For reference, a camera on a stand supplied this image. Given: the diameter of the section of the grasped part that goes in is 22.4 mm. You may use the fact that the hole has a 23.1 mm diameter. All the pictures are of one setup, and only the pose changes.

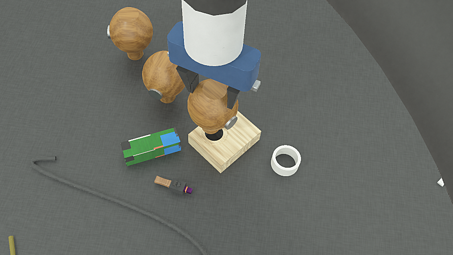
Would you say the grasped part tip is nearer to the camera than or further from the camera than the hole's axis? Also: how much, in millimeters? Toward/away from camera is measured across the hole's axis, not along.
further, 2.0 mm

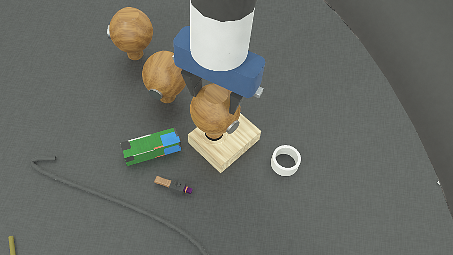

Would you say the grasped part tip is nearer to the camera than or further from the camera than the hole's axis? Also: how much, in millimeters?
0.0 mm

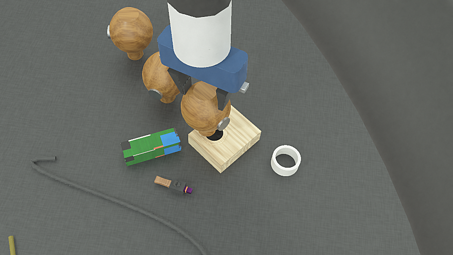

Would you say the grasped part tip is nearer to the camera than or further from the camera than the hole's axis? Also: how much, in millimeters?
further, 3.6 mm
